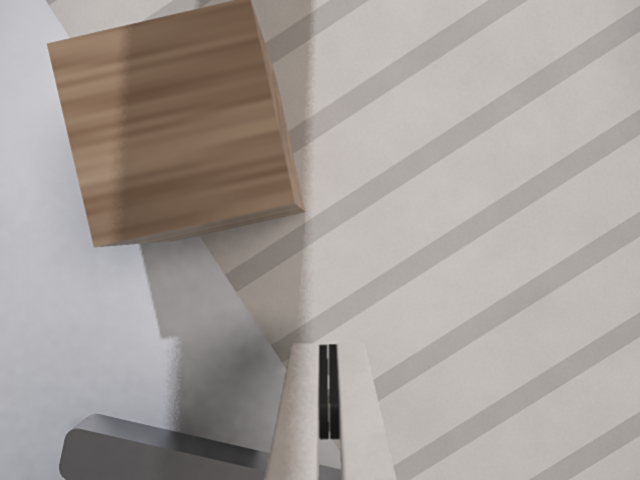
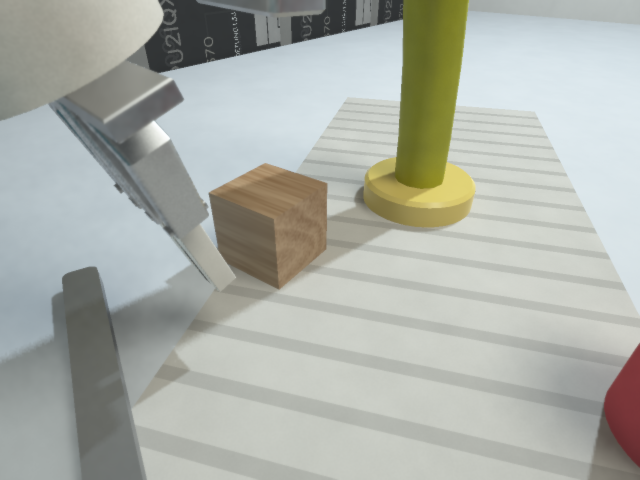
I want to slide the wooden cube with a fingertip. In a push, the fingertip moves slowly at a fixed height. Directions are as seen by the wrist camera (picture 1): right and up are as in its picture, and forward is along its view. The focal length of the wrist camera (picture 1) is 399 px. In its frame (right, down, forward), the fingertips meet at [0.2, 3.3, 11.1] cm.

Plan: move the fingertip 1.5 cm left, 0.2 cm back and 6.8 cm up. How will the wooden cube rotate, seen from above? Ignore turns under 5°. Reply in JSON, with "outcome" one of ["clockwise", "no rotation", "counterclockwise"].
{"outcome": "counterclockwise"}
